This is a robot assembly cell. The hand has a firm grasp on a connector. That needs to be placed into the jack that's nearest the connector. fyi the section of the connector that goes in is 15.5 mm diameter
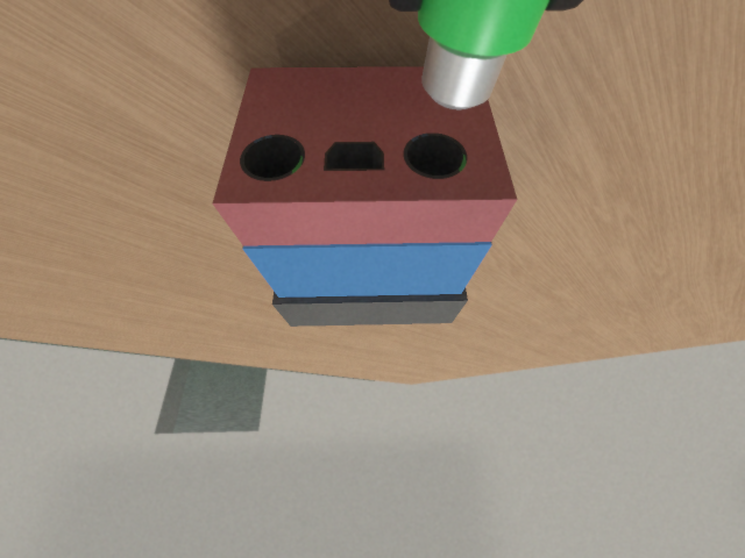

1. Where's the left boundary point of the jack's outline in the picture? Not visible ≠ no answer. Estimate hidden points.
(407, 150)
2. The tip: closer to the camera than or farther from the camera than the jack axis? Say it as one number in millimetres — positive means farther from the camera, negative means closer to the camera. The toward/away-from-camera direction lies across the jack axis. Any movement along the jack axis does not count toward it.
-1.6
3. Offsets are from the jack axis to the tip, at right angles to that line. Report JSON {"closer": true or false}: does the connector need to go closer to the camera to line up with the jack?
{"closer": false}
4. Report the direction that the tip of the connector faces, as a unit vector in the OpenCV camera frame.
[-0.07, 0.47, 0.88]
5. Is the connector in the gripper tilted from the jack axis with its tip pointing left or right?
left
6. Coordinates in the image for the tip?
(453, 93)
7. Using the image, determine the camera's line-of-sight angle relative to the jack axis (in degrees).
48.0
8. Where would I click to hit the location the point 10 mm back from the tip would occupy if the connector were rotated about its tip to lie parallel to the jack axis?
(464, 45)
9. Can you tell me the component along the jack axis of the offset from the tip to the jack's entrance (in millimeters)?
19.4
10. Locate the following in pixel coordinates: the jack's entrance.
(435, 154)
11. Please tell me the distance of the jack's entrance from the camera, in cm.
9.5 cm
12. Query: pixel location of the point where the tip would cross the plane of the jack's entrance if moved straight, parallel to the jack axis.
(438, 159)
